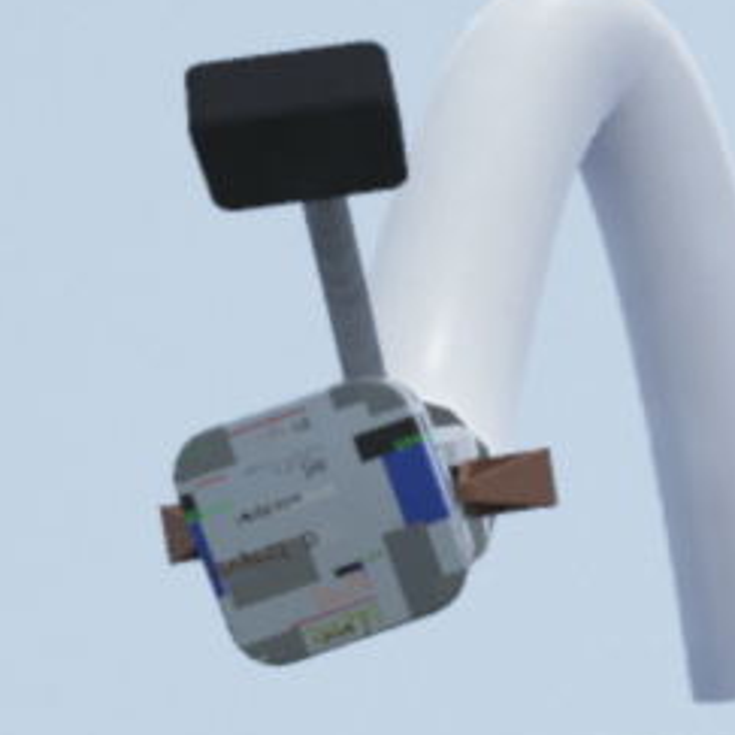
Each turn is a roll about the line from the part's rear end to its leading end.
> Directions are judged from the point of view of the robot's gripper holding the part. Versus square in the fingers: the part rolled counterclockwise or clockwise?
clockwise
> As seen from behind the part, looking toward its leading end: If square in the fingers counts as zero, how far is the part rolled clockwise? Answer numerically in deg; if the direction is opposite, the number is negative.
11
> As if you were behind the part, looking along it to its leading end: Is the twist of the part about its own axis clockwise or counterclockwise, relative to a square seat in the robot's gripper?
clockwise
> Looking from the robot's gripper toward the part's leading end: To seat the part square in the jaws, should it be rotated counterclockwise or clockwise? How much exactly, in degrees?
11° counterclockwise
